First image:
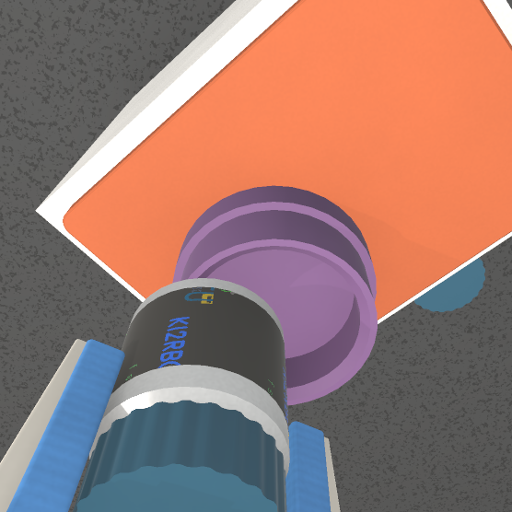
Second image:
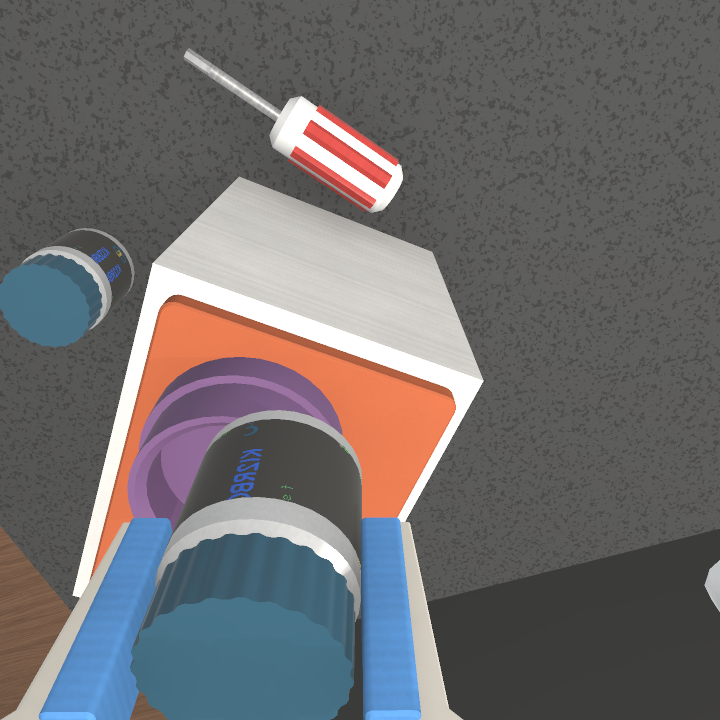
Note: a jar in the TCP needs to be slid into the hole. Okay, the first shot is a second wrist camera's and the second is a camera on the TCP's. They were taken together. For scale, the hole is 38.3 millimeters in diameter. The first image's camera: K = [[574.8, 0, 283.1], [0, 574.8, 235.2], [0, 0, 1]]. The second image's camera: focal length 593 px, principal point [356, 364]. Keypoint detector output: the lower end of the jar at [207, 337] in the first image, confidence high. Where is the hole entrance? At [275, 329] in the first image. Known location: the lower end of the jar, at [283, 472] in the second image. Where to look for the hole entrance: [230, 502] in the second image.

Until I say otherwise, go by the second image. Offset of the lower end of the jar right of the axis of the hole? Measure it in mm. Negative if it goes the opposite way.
10

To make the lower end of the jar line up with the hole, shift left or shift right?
left

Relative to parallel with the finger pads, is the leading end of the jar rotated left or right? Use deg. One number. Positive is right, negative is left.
1

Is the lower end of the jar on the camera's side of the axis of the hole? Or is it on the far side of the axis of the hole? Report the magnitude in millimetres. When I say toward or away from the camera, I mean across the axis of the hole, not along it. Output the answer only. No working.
12 mm to the camera's side

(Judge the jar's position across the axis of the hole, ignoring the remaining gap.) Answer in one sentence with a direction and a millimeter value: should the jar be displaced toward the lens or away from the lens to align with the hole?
It should be displaced 12 mm away from the lens.
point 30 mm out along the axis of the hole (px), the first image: [275, 433]
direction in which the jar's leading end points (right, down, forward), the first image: [-0.03, -0.47, 0.88]
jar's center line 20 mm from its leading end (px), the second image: [270, 538]
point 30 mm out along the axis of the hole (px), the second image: [199, 614]
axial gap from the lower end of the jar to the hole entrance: 0 mm
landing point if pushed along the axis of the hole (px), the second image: [283, 471]
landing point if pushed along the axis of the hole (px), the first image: [207, 336]

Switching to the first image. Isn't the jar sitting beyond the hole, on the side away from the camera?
Yes

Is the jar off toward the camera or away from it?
away
